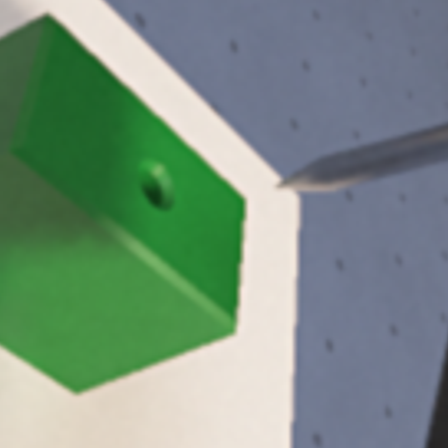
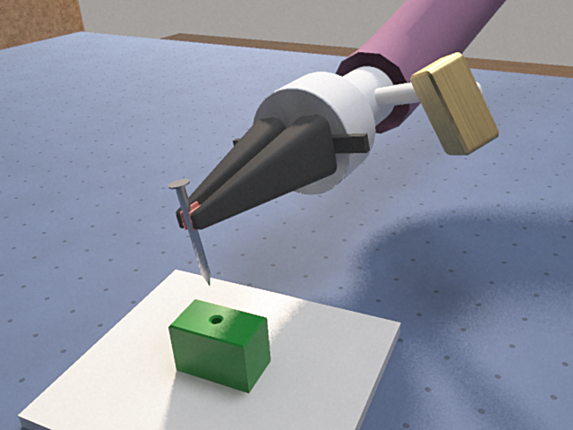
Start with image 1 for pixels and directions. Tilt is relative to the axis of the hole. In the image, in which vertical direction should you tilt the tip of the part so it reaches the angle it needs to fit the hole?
Down

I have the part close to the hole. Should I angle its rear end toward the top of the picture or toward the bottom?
Top

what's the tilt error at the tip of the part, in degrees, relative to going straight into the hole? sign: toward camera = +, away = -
+6.1°

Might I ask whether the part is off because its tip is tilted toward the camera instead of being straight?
Yes

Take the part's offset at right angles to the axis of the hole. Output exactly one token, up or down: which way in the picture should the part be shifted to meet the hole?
up

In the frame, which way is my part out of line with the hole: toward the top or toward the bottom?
bottom
